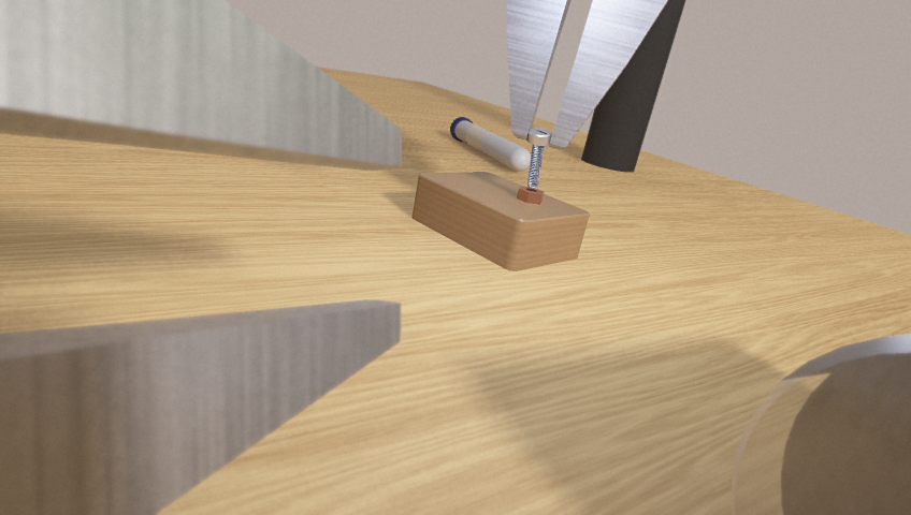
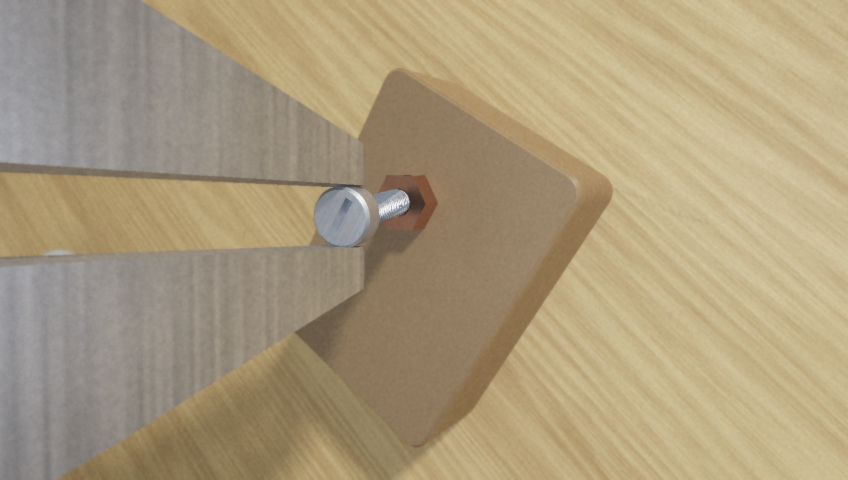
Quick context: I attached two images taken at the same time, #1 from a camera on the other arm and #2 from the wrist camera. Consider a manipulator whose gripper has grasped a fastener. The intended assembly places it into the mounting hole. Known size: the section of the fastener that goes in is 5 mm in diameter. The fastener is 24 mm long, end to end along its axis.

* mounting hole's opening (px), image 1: (531, 190)
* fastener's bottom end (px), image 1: (532, 185)
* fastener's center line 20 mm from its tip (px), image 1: (539, 140)
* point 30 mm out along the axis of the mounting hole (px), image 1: (548, 119)
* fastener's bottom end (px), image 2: (397, 202)
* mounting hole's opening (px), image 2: (399, 202)
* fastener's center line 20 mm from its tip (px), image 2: (351, 214)
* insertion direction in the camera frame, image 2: [0.53, -0.09, 0.84]
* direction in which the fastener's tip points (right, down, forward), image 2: [0.32, -0.16, 0.93]
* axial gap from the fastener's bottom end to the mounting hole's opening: 2.2 mm
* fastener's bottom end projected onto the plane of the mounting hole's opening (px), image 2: (404, 201)
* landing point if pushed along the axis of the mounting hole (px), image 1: (531, 190)

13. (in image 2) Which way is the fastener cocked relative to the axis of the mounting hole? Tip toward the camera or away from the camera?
away

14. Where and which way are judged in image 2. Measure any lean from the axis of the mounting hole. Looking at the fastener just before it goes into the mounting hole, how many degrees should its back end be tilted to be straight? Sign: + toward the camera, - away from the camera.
-13°

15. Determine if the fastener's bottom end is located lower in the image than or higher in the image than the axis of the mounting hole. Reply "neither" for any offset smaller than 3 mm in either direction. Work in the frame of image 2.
neither

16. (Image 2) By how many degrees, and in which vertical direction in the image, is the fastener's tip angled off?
5° up

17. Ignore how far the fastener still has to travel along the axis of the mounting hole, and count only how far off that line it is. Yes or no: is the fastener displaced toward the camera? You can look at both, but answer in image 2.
Yes
